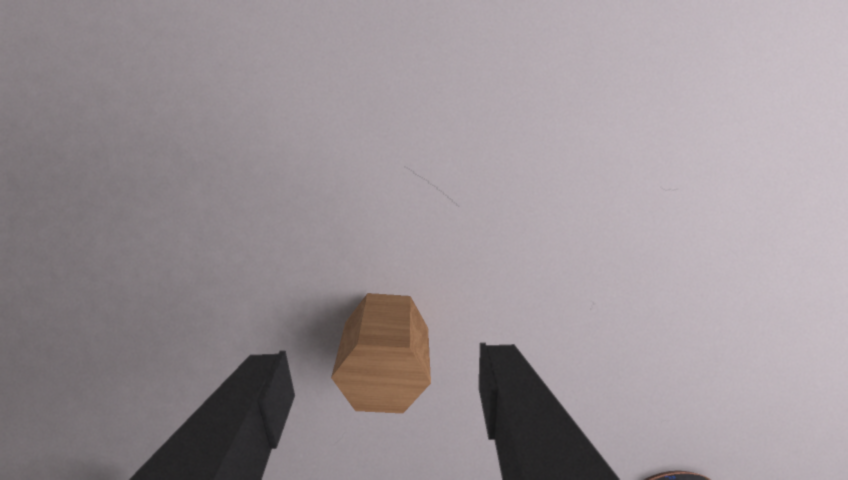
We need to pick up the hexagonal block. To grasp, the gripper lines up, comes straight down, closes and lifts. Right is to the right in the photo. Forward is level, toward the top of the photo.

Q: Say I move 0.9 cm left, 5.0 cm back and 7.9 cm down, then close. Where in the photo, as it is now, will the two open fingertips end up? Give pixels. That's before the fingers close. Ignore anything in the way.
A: [332, 337] and [430, 333]

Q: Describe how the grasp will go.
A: It's held firmly, and lifts cleanly.

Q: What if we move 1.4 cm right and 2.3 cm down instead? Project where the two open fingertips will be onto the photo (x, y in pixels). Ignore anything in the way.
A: [359, 317] and [514, 311]

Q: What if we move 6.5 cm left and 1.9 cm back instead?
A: [49, 434] and [226, 427]

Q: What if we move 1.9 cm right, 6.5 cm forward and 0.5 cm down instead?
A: [353, 87] and [593, 79]

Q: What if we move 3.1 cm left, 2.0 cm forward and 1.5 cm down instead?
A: [173, 272] and [353, 265]

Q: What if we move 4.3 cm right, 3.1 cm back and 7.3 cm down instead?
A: [443, 307] and [547, 303]

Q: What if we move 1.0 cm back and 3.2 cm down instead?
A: [321, 327] and [463, 321]

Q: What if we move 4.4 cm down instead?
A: [327, 281] and [461, 276]
